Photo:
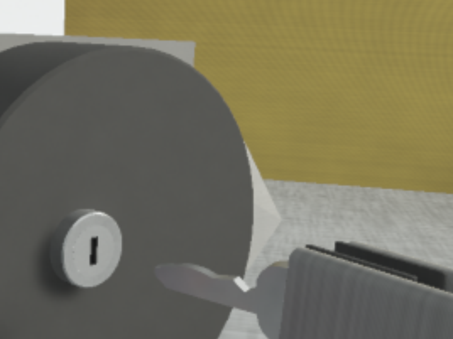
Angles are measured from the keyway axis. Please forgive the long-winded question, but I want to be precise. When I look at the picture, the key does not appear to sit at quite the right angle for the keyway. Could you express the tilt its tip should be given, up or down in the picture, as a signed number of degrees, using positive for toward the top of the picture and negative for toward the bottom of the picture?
+2.7°
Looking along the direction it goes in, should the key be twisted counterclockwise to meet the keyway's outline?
No.
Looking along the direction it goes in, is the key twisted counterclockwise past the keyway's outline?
Yes.
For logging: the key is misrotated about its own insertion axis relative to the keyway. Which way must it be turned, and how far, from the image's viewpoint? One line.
clockwise 14.5 degrees
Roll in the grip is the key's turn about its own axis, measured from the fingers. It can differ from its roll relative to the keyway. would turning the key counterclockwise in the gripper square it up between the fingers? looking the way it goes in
no
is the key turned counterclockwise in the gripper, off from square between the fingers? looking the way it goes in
yes
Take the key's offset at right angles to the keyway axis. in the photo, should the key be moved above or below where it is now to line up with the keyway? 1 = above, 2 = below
2
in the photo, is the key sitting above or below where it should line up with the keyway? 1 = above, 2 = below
1
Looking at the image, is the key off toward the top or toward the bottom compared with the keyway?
It's off toward the top of the image.
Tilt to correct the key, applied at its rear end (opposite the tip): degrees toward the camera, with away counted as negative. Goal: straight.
7.0°
